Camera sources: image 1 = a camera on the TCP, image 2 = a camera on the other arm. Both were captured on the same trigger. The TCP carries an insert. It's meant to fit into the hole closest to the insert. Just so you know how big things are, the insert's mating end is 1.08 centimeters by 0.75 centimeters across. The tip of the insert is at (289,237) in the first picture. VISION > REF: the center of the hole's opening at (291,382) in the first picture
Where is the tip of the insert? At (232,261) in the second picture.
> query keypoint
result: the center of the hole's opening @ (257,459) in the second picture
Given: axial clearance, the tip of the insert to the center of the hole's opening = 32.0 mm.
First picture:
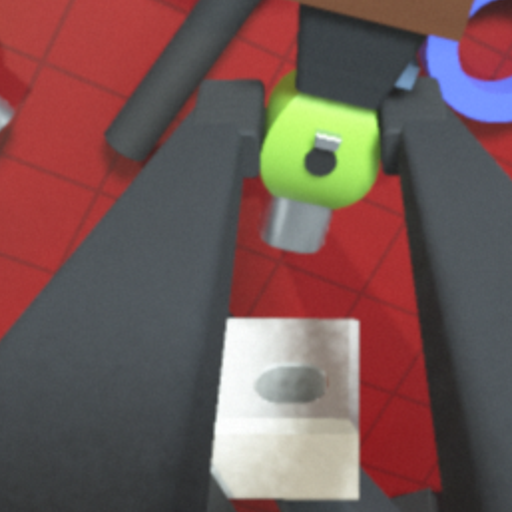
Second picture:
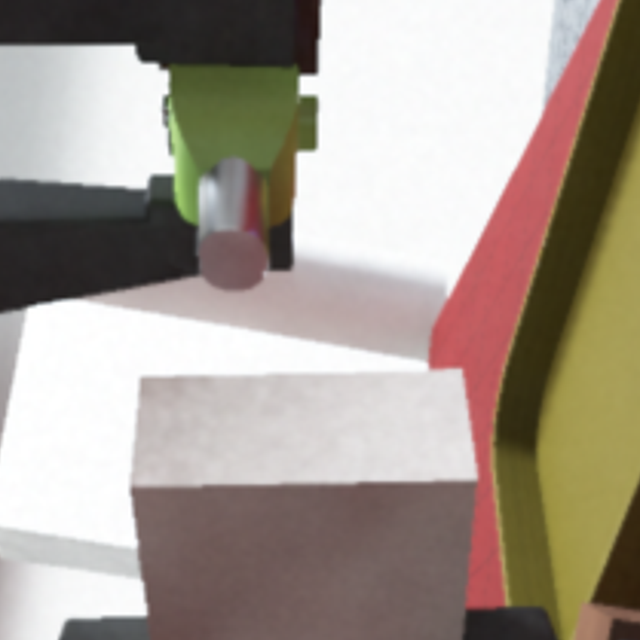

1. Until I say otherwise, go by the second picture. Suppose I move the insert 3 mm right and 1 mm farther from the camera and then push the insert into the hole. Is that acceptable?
Not yet. Swing the insert's rear end 16 deg farther from the camera, pivoting on its tip. Twist it 2 deg clockwise, as seen from its rear end. Then make that move, and guide it straight in.

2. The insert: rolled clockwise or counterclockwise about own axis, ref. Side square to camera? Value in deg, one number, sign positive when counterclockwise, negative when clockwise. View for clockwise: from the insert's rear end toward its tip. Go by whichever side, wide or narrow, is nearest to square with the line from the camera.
-2

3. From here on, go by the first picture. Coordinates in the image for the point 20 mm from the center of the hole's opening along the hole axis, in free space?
(288,288)

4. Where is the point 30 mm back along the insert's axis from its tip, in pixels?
(341,67)

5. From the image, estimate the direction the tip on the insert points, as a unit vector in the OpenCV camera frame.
[-0.27, 0.88, 0.39]

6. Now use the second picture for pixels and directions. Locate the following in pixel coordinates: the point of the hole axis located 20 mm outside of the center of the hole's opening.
(258,332)

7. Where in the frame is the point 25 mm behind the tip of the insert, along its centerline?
(235,94)

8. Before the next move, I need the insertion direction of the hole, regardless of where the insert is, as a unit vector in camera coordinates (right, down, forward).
[0.04, 0.74, -0.67]

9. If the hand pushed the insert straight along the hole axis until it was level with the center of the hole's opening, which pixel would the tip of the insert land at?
(227,454)

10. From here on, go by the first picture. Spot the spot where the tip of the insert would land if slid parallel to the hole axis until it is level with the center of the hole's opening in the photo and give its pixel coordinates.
(294,394)
